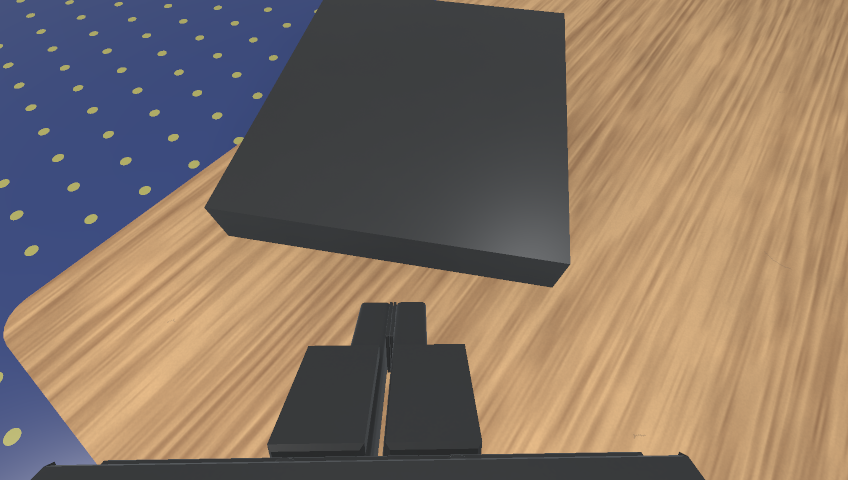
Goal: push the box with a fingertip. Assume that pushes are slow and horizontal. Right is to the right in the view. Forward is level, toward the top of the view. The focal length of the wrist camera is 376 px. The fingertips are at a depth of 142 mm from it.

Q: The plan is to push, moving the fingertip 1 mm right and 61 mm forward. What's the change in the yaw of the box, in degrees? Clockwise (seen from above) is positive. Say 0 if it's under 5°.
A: 0

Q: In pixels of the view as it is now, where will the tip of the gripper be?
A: (402, 191)

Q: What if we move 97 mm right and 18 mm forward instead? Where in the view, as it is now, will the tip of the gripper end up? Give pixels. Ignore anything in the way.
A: (635, 275)
